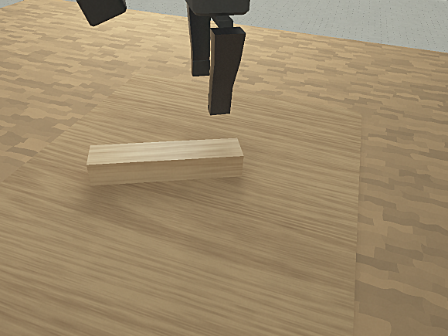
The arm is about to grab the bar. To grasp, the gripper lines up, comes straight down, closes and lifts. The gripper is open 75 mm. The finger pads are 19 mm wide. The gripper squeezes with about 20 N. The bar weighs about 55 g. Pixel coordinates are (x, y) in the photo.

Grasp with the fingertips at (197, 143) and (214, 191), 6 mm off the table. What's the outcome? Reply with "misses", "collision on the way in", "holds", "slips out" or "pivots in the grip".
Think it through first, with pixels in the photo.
Way in: clear.
The fingers overlap it by 17 mm from their tips.
Width at the pads: 31 mm
Once gripped, the pads press on it head-on.
Weight: about 55 g
Center of mass: (166, 161), 35 mm horizontally from the middle of where it's gripped
The pads can hold that.
Answer: holds
